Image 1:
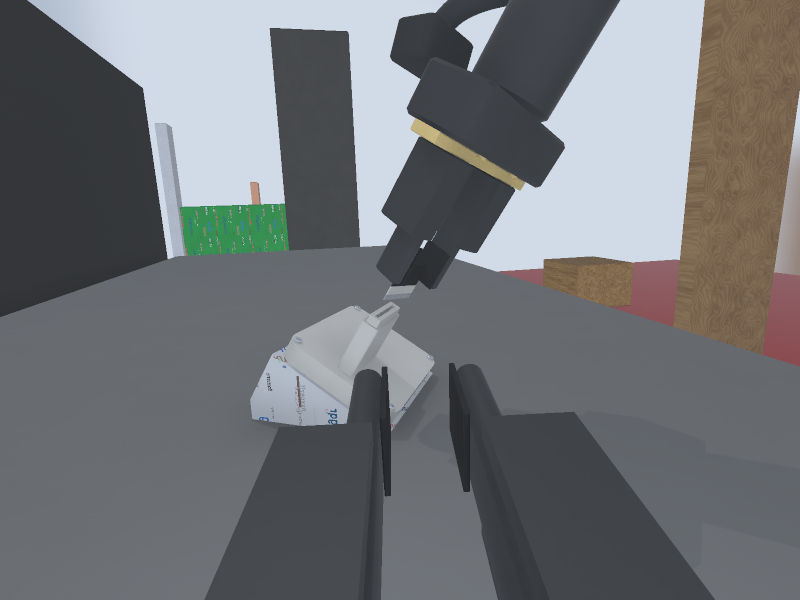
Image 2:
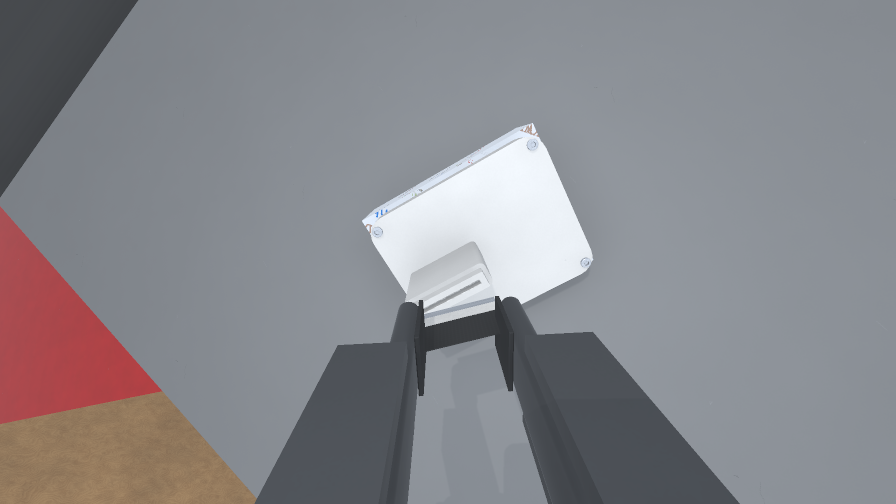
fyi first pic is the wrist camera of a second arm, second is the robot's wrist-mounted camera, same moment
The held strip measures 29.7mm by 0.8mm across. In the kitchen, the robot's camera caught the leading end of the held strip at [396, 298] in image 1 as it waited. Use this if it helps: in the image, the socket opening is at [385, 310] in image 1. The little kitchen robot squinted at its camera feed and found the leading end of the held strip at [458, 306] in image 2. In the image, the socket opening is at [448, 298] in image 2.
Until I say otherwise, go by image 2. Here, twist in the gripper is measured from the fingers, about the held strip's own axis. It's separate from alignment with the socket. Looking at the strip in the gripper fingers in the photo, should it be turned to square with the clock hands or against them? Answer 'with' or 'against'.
with

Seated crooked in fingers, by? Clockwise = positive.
-12°
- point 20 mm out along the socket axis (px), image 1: [401, 284]
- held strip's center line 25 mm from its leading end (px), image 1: [416, 265]
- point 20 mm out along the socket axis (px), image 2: [450, 321]

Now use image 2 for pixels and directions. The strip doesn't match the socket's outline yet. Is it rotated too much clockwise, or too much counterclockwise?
It's rotated too much clockwise.
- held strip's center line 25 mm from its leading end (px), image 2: [463, 341]
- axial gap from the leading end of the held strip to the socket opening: 9 mm
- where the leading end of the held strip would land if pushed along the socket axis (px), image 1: [389, 310]

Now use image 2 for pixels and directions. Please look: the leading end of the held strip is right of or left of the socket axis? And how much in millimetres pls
right, 4 mm

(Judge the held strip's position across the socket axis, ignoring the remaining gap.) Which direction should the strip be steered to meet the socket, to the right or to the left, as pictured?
It should be steered to the left.
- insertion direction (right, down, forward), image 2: [-0.03, -0.30, 0.95]

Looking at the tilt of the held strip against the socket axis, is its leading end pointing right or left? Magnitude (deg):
0°
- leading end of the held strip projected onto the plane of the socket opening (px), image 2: [456, 296]
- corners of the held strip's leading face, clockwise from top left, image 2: [423, 314], [492, 296], [492, 298], [424, 315]
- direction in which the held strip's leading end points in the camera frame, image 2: [-0.04, -0.31, 0.95]

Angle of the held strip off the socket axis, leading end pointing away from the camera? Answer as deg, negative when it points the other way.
-1
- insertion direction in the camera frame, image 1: [-0.47, 0.81, 0.34]
